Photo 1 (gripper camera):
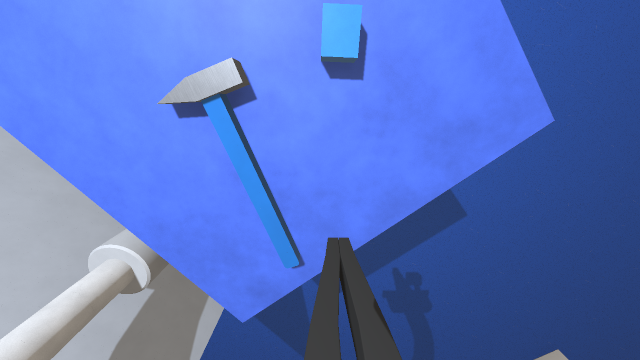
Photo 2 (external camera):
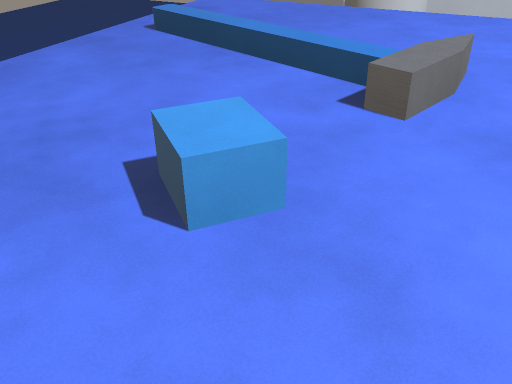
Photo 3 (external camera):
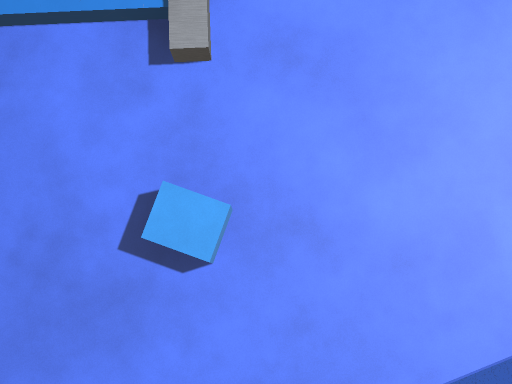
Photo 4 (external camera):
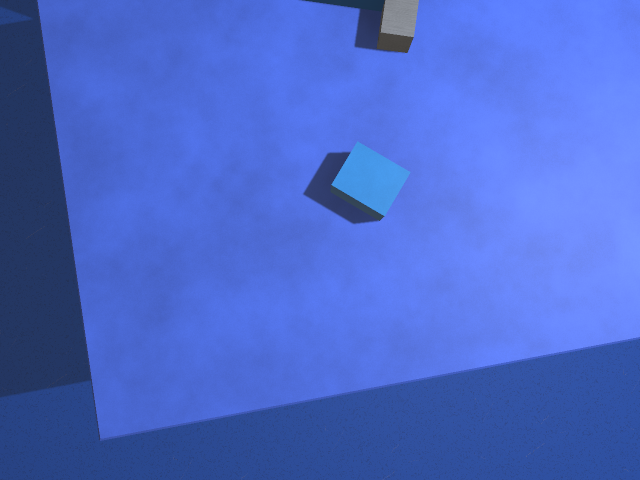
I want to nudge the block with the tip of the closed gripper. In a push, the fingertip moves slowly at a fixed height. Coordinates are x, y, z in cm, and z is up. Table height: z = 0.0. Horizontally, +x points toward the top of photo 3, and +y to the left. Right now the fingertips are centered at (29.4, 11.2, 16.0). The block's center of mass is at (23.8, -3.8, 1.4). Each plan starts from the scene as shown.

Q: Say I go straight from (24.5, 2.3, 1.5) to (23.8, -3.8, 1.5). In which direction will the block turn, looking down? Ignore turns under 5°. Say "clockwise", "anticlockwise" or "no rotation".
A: no rotation

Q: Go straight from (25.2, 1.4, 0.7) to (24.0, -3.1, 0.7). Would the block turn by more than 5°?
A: No.

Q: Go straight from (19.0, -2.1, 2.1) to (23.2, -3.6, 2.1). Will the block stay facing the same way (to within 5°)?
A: Yes

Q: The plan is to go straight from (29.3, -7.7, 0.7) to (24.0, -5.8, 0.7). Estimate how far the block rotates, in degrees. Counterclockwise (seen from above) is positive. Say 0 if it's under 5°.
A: -22

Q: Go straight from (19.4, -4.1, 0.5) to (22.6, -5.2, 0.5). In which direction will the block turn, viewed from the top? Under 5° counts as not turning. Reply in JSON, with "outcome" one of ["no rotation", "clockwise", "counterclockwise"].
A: {"outcome": "counterclockwise"}

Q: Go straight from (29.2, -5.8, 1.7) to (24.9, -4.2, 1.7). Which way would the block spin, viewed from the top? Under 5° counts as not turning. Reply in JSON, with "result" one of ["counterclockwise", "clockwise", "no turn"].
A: {"result": "no turn"}
